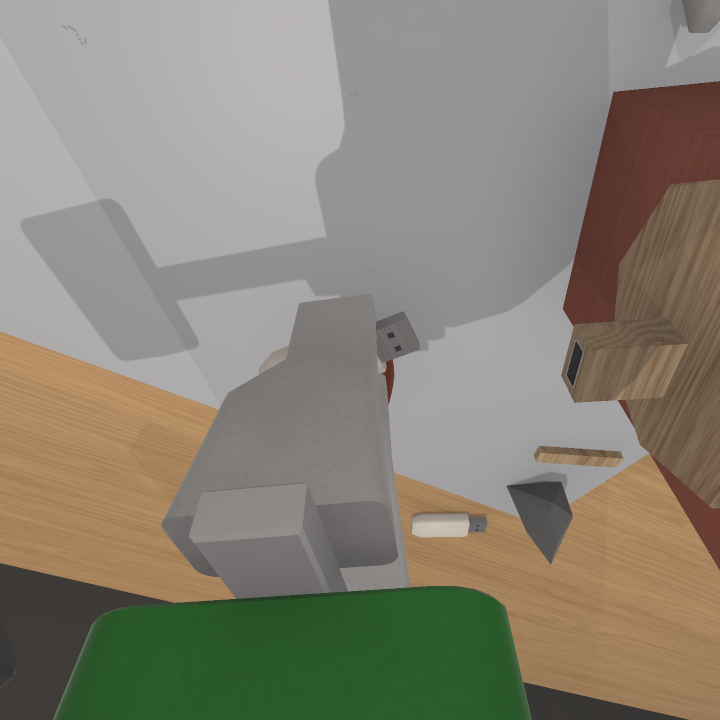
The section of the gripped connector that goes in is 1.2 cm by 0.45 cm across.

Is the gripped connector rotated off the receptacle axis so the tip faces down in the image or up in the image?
up
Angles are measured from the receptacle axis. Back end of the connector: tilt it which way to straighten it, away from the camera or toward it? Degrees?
Toward the camera, 13°
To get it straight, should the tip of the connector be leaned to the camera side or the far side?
Lean it 13° to the far side.
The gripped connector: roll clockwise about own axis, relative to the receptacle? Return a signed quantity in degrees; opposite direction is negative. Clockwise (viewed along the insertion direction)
0
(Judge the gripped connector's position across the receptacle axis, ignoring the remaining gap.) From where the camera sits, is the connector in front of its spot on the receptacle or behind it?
behind
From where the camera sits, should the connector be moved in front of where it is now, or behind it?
in front
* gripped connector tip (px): (412,330)
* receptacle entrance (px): (574,364)
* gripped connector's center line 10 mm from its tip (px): (380,342)
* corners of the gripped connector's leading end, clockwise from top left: (403,310), (419,340), (420,349), (405,319)
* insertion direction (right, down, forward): [1.00, -0.07, -0.06]
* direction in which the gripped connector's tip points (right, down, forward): [0.90, -0.33, -0.28]
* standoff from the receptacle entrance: 42.7 mm
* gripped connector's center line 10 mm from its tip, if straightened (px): (377,332)
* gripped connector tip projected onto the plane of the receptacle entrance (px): (564,319)
